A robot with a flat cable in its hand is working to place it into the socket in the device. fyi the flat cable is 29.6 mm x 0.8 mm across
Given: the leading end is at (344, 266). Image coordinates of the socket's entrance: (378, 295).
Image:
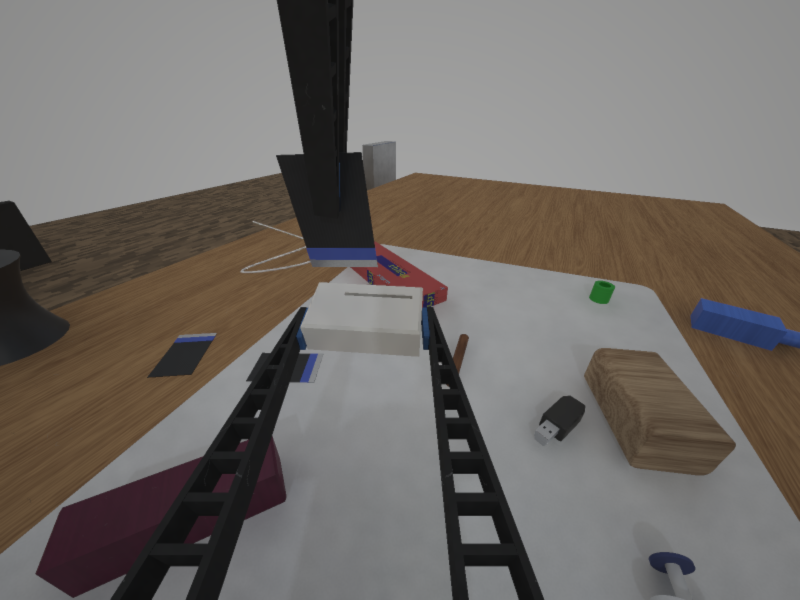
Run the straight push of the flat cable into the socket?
Not yet. Swing the flat cable's back end 3.2° right, pivoting on its leading end. Move the flat cable 13 mm right and 10 mm to the near side. Then push it straight in.
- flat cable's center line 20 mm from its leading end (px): (335, 226)
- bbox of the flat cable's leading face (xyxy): [313, 265, 376, 267]
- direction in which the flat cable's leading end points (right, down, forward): [0.06, 0.71, 0.70]
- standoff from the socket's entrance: 11 mm
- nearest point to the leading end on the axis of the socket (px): (377, 276)
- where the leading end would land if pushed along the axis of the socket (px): (347, 284)
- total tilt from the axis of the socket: 3.2°
